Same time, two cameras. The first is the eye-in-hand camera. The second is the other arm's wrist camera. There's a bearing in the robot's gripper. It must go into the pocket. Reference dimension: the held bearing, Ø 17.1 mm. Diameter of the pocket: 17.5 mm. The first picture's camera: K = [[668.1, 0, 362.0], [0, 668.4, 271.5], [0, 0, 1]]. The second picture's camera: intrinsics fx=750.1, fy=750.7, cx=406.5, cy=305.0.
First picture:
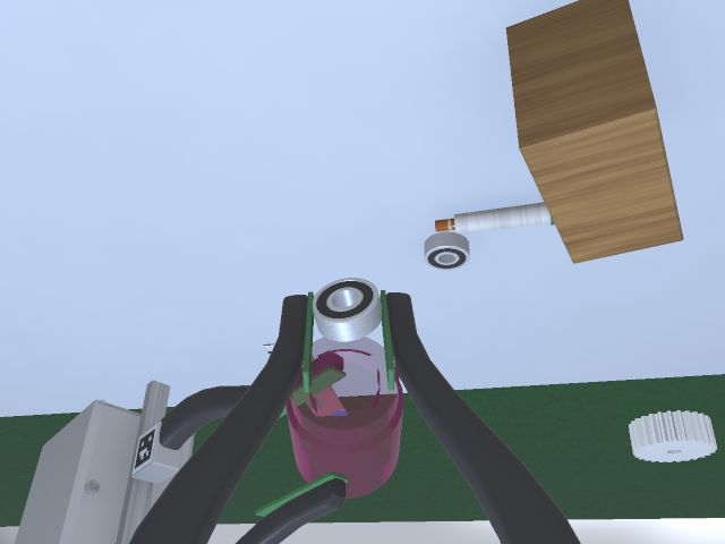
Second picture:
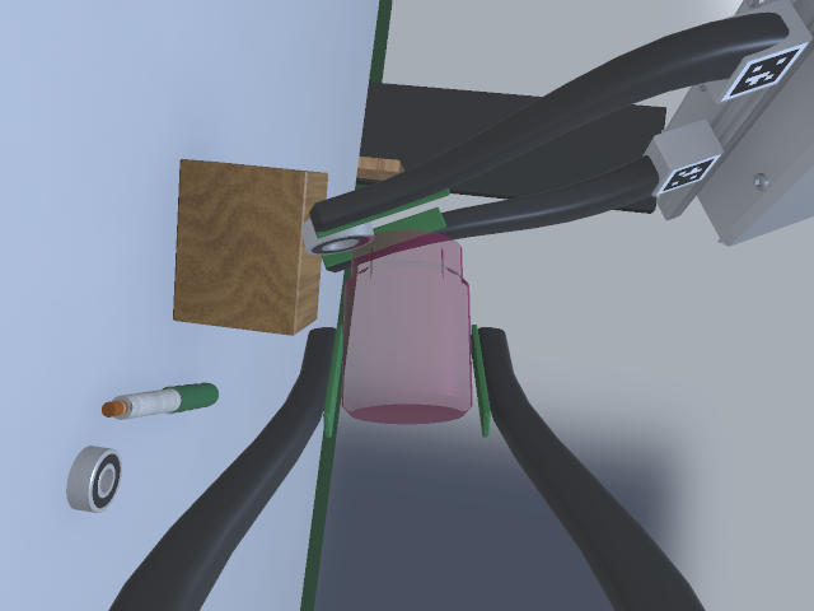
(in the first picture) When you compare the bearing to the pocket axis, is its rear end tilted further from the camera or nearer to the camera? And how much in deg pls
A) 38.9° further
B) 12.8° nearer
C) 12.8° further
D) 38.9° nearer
C
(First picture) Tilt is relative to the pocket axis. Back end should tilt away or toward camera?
toward
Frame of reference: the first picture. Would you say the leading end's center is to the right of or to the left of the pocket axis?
Right
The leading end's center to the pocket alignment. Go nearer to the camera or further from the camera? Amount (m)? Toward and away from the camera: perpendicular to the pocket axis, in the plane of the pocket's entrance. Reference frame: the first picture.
0.016 m nearer
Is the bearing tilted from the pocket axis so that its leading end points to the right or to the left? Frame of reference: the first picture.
Right
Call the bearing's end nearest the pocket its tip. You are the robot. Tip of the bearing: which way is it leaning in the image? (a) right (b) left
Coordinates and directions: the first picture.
a
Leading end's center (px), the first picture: [349, 317]
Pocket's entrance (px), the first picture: [344, 379]
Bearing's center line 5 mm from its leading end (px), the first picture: [345, 303]
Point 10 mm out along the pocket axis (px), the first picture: [343, 356]
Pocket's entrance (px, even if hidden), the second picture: [407, 252]
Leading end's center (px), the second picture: [340, 245]
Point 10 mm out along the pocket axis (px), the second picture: [407, 214]
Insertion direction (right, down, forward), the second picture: [0.00, 0.95, -0.31]
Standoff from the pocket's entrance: 0.003 m
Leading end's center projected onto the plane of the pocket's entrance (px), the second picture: [340, 255]
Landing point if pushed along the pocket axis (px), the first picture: [350, 323]
